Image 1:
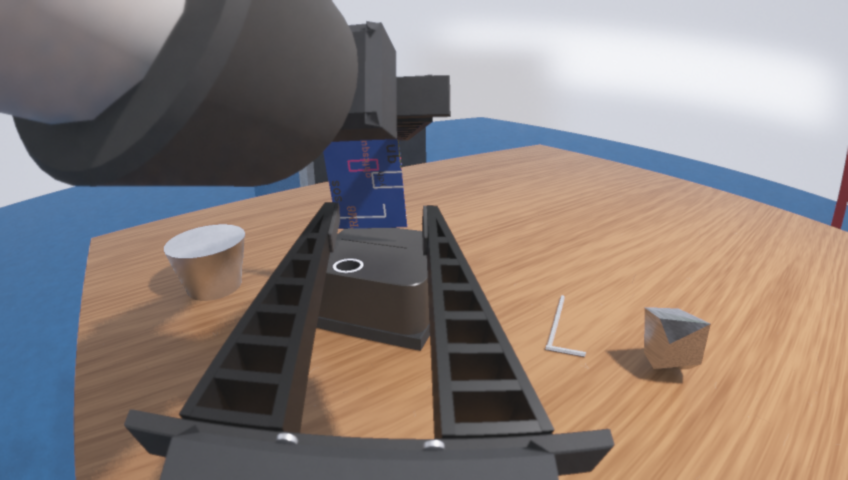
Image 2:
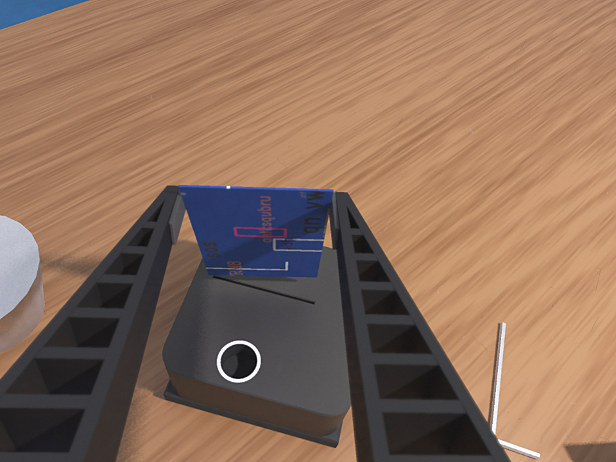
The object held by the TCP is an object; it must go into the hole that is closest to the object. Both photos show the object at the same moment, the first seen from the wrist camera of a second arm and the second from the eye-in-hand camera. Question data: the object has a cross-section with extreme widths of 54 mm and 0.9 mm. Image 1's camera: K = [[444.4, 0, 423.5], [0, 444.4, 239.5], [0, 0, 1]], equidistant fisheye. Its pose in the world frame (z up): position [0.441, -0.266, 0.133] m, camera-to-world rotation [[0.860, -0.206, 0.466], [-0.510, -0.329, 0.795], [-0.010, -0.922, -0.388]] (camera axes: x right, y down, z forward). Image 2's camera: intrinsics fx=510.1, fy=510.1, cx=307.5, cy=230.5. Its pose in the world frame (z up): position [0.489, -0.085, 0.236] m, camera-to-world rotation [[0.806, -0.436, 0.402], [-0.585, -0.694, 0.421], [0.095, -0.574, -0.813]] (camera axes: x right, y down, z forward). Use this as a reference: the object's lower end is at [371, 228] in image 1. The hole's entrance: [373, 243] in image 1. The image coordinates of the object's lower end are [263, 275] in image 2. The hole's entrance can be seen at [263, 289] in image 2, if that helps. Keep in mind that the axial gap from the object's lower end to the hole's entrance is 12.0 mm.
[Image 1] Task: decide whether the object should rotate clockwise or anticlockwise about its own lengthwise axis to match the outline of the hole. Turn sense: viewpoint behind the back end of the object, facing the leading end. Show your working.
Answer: Across its leading end, its midline runs from [339, 228] to [405, 227]
Matched to the hole, that would run from [342, 224] to [403, 231]
So it's rolled about 14° anticlockwise
=> Clockwise
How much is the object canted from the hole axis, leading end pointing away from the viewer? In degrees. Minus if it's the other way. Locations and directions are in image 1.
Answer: 9
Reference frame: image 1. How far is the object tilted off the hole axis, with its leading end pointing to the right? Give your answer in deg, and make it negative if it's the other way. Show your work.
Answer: Leading end at [371, 228]
50 mm back along its center line: [363, 166]
If it were straight, that would be at [368, 162]
The difference has a component of 5.4 px to the left
At about 1.42 px/mm, that's 5.4 / 1.42 = 3.8 mm
Its back end leans asin(3.8 / 50) = 4° that way, so its leading end points to the right
=> 4
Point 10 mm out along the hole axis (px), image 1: [372, 231]
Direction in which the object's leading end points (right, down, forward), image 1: [0.07, 0.85, 0.53]
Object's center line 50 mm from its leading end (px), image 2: [259, 232]
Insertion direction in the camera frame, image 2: [-0.10, 0.57, 0.81]
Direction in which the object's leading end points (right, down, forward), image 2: [-0.05, 0.44, 0.90]
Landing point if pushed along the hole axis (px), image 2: [262, 287]
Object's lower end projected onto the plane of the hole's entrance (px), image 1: [372, 242]
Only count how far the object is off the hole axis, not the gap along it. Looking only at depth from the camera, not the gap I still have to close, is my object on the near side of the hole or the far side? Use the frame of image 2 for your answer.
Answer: It's on the far side.
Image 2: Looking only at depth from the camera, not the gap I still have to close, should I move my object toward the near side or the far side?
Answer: Toward the near side.
